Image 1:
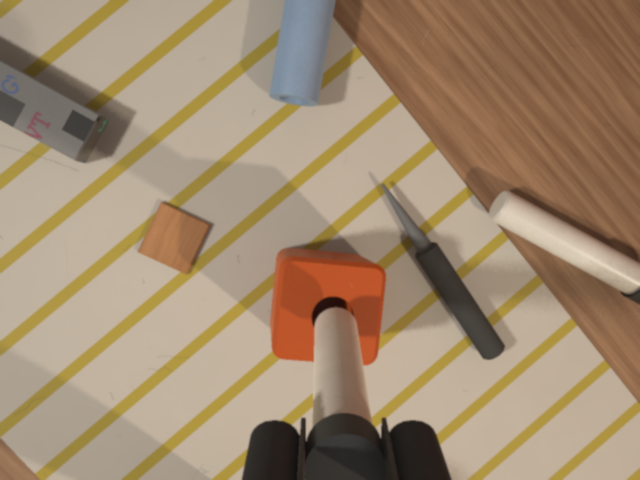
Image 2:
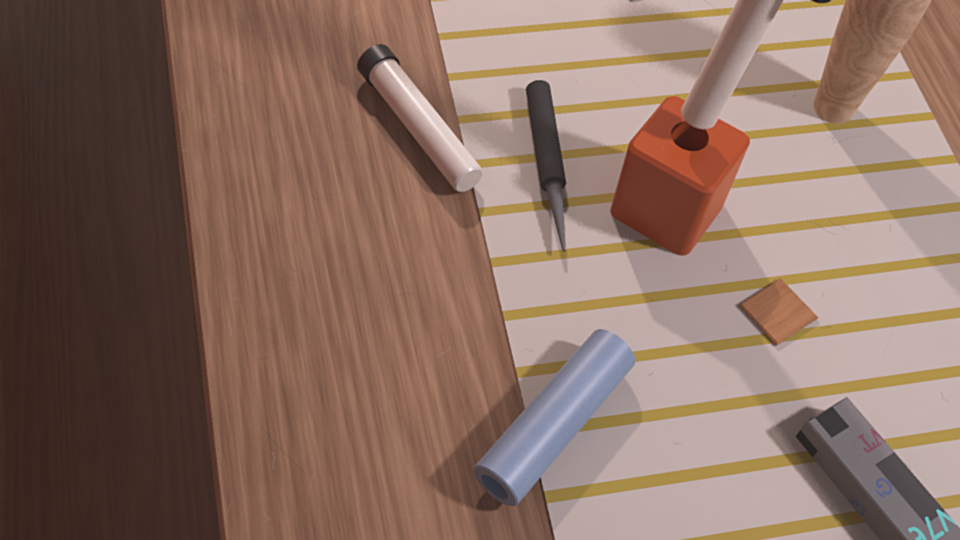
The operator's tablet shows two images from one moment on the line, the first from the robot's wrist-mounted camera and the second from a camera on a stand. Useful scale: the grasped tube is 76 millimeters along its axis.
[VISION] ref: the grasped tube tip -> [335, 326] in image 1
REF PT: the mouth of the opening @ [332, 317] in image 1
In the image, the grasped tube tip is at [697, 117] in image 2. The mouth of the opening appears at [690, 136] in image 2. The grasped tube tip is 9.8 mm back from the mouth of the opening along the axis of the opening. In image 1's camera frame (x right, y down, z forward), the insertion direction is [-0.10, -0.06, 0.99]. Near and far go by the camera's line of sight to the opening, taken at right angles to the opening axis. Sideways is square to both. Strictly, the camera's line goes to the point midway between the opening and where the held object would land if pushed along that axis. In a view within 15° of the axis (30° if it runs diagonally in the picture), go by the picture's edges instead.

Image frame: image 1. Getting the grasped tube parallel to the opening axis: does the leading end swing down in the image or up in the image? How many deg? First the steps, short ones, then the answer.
Leading end at [335, 326]
50 mm back along its center line: [340, 404]
If it were straight, that would be at [360, 367]
The difference has a component of 37.7 px down in the image
At about 4.0 px/mm, that's 37.7 / 4.0 = 9.4 mm
Its tail end leans asin(9.4 / 50) = 11° that way, so its leading end points up in the image
Answer: 11 degrees down

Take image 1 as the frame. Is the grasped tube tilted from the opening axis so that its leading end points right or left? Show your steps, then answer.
Leading end at [335, 326]
50 mm back along its center line: [340, 404]
If it were straight, that would be at [360, 367]
The difference has a component of 19.1 px left
At about 4.02 px/mm, that's 19.1 / 4.02 = 4.8 mm
Its tail end leans asin(4.8 / 50) = 6° that way, so its leading end points right
Answer: right

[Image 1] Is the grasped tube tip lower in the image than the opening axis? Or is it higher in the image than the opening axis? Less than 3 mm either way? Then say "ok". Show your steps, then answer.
Leading end at [335, 326], opening at [332, 317]
Gap along the axis ≈ 9.8 mm
Pushed straight in, it lands at [332, 320]
Its miss has a component of 3.2 px down in the image
Scale that way ≈ 2.87 px/mm
Offset = 3.2 / 2.87 = 1.1 mm
Answer: ok
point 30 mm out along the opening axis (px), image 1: [344, 336]
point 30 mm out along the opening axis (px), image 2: [708, 82]
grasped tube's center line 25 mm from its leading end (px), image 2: [724, 66]
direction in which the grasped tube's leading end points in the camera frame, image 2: [-0.24, 0.62, 0.74]
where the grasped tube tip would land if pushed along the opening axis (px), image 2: [691, 134]
